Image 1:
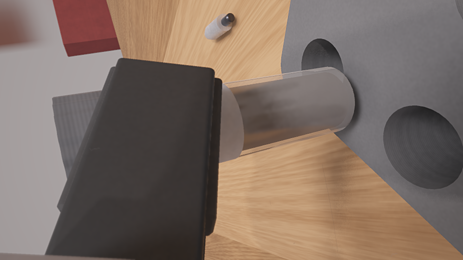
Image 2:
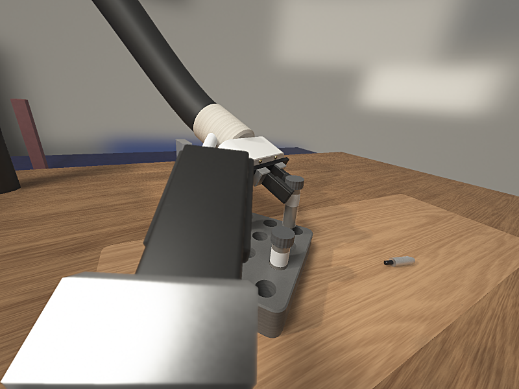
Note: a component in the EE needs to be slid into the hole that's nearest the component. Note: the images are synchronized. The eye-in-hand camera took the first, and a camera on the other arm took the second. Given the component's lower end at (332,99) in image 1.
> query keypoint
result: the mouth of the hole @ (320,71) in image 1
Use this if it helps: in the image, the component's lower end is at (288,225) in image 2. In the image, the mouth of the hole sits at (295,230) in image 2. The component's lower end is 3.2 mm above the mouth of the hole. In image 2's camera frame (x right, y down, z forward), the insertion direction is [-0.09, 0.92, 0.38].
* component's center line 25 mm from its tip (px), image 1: (249,116)
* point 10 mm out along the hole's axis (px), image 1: (290,77)
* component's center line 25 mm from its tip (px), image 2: (291,207)
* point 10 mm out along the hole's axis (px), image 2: (296,223)
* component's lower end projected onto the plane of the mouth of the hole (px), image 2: (288,227)
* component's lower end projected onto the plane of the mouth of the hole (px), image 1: (341,96)

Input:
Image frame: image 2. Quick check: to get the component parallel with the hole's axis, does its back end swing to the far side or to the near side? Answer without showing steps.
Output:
far side

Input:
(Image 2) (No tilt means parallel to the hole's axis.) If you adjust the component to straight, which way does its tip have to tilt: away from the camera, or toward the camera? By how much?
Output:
Toward the camera, 3 degrees

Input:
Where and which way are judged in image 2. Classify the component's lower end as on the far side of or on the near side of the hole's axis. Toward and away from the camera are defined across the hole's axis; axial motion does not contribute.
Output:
far side

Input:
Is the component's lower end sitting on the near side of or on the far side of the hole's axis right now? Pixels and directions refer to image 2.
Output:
far side

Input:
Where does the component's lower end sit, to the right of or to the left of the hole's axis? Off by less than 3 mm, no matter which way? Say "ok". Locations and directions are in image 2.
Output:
left
